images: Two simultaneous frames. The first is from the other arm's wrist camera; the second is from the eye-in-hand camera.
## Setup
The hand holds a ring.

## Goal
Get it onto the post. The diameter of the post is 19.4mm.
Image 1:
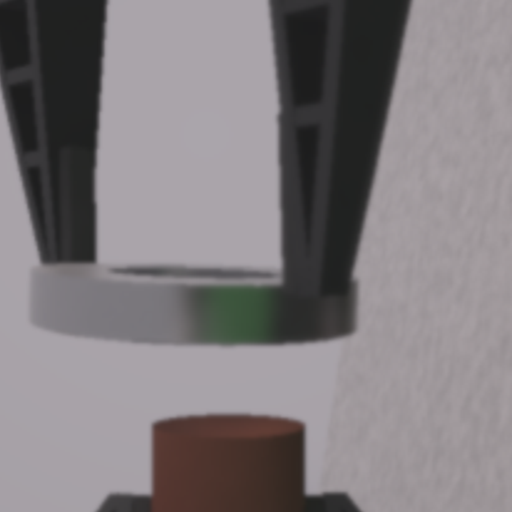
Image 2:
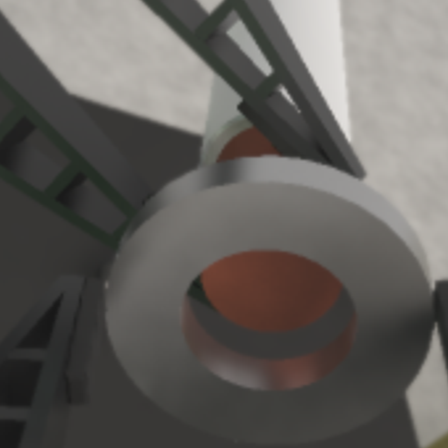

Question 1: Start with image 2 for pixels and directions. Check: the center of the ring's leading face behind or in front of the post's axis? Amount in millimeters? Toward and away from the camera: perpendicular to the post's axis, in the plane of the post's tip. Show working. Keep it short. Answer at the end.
Image 2: leading end at [271, 293], post at [272, 275]
Image 1: leading end at [192, 326], post at [228, 425]
Let g be the gap along the axis, d the offset away from image 2's camera, and s the offset to the right in image 2
s ≈ 0.0 mm
In image 2 it looks 2.3 mm out along the axis: 0.55 g + 0.84 d = 2.3
In image 1 it looks 12.1 mm out along the axis: 0.99 g + 0.1 d + 0.12 s = 12.1
Solving: g = 12.8 mm, d = -5.6 mm
So: 5.6 mm in front
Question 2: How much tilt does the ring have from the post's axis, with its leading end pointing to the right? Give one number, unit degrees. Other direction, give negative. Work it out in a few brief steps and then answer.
Leading end at [271, 293]
10 mm back along its center line: [266, 339]
If it were straight, that would be at [270, 339]
The difference has a component of 3.7 px to the left
At about 8.46 px/mm, that's 3.7 / 8.46 = 0.4 mm
Its tail end leans asin(0.4 / 10) = 2° that way, so its leading end points to the right
So: 2
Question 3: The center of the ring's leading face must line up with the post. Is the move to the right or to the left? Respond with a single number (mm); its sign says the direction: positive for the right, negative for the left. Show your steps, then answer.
Leading end at [271, 293], post at [272, 275]
Gap along the axis ≈ 12.8 mm
Pushed straight on, it lands at [273, 240]
Its miss has a component of 0.2 px to the right
Scale that way ≈ 7.4 px/mm
Offset = 0.2 / 7.4 = 0.0 mm
So: 0.0
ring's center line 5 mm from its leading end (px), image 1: [194, 285]
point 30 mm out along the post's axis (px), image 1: [228, 186]
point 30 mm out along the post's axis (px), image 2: [267, 413]
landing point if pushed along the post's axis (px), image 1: [193, 429]
